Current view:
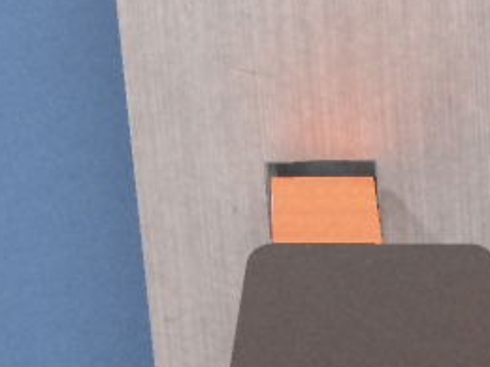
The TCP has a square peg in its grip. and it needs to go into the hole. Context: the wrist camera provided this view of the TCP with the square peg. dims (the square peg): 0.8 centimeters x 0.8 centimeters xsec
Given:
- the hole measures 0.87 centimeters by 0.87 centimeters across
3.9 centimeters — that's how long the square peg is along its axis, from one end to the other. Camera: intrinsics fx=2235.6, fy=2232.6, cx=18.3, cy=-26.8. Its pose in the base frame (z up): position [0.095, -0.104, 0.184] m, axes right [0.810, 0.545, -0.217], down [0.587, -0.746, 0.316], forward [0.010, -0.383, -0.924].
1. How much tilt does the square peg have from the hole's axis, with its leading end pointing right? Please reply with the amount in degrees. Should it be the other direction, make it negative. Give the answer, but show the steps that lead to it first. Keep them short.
Leading end at (322, 223)
10 mm back along its center line: (326, 278)
If it were straight, that would be at (310, 278)
The difference has a component of 15.9 px right
At about 13.3 px/mm, that's 15.9 / 13.3 = 1.2 mm
Its tail end leans asin(1.2 / 10) = 7° that way, so its leading end points left
Answer: -7
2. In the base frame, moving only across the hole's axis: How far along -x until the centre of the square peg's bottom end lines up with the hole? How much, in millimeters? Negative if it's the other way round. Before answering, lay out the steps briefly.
Move right ≈ 0.0 mm, along [0.90, 0.43, 0.00]
Move farther from the camera ≈ 0.0 mm, along [0.43, -0.90, 0.00]
x: 0.0 × 0.9 + 0.0 × 0.43 = 0.0 mm
Answer: 0.0
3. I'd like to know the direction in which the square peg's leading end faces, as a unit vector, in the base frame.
[-0.10, -0.07, -0.99]
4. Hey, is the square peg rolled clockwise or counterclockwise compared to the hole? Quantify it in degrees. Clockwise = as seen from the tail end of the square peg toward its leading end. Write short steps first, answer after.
Across its leading end, its midline runs from (271, 223) to (372, 223)
Matched to the hole, that would run from (272, 226) to (372, 220)
So it's rolled about 4° clockwise
Answer: 4° clockwise
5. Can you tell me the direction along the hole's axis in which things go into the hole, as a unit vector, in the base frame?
[0.00, 0.00, -1.00]
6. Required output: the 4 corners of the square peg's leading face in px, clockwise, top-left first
(271, 177), (373, 177), (372, 268), (272, 268)
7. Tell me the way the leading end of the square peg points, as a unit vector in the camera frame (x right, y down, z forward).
[0.10, -0.32, 0.94]
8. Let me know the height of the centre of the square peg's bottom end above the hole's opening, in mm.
2.1
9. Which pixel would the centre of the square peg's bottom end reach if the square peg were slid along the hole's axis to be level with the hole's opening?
(324, 212)
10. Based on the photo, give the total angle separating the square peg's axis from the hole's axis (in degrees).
7
